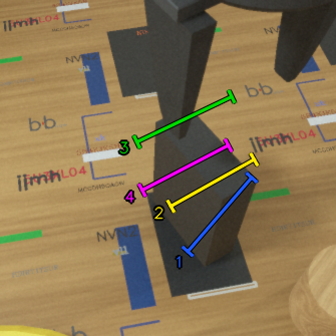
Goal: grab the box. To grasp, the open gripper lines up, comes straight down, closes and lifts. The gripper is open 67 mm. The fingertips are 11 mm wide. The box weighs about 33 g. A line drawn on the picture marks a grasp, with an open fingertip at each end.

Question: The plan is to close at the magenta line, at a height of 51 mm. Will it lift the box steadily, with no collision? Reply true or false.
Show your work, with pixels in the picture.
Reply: Open fingertips: [142, 190] and [228, 145]
Way in: clear.
The fingers overlap it by 32 mm from their tips.
Width at the pads: 23 mm
Once gripped, the pads press on it head-on.
Weight: about 33 g
Center of mass: [197, 191], 14 mm horizontally from the middle of where it's gripped
The pads can hold that.
Answer: true
